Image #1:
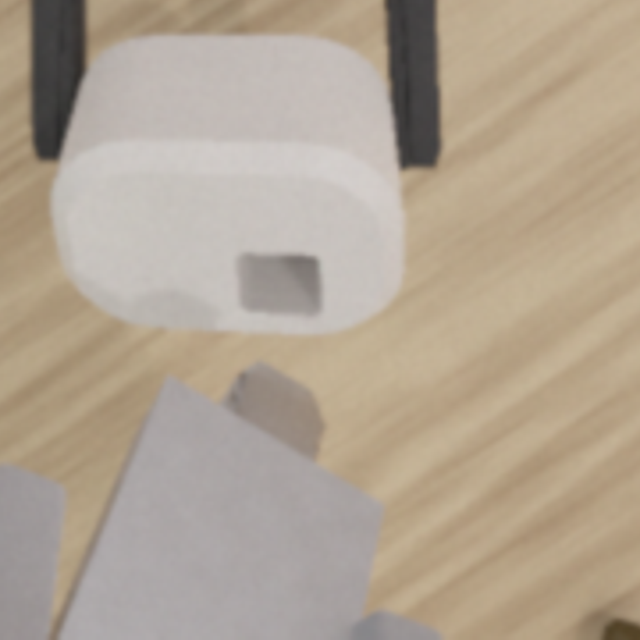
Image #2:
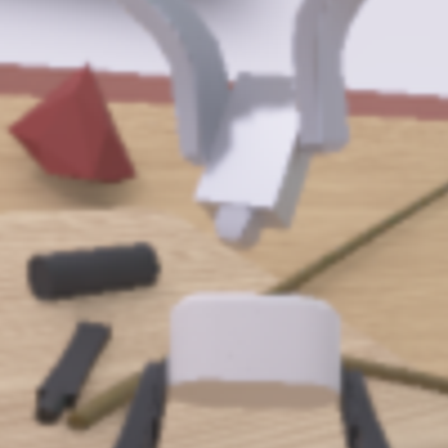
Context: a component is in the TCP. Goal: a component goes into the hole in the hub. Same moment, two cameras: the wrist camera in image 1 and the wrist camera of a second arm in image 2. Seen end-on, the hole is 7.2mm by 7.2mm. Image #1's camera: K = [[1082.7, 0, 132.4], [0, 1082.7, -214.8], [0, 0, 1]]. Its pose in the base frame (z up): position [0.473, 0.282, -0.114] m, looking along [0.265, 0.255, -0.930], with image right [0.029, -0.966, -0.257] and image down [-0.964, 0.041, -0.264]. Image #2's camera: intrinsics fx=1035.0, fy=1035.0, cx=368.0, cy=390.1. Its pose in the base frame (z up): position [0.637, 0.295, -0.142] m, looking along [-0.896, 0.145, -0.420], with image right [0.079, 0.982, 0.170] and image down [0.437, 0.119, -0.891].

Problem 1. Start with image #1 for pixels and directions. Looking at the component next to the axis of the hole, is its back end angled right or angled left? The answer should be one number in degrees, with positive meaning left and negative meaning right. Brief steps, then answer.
Tip at (276,391)
10 mm back along its center line: (235,522)
If it were straight, that would be at (273,530)
The difference has a component of 38.9 px left
At about 15.27 px/mm, that's 38.9 / 15.27 = 2.5 mm
Its back end leans asin(2.5 / 10) = 14° that way, so its tip points right
=> +14
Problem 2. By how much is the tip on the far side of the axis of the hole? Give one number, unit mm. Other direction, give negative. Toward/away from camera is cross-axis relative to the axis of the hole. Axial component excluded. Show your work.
Image #1: tip at (276,391), hole at (279,285)
Image #2: tip at (232,244), hole at (231,315)
Let g be the gap along the axis, d the offset away from image #1's camera, and s the offset to the right in image #1
s ≈ 0.0 mm
In image #1 it looks 7.2 mm out along the axis: 0.75 g + 0.66 d = 7.2
In image #2 it looks 13.1 mm out along the axis: 0.95 g - 0.3 d - 0.02 s = 13.1
Solving: g = 12.7 mm, d = -3.5 mm
=> -3.5
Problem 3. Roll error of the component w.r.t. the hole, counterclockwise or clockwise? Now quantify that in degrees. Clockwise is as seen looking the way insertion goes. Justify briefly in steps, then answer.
Across its tip, its midline runs from (249,375) to (304,408)
Matched to the hole, that would run from (247,382) to (307,400)
So it's rolled about 24° clockwise
=> 24° clockwise
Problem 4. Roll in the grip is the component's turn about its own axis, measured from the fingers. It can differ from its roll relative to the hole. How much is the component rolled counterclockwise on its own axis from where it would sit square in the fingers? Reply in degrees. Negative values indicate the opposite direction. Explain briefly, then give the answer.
Across its tip, its midline runs from (249,375) to (304,408)
Square in the fingers, that would run from (249,374) to (304,408)
So it's rolled about 0°
=> 0
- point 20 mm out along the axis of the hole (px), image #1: (274,523)
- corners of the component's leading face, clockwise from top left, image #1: (259,359), (316,392), (294,423), (239,390)
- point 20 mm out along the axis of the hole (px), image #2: (235,215)
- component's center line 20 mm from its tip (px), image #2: (263,151)
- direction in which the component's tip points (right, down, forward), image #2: [-0.26, 0.93, -0.27]
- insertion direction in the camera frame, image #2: [0.00, 0.97, -0.24]
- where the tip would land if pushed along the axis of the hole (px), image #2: (230,309)
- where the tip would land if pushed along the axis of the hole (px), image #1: (279,255)
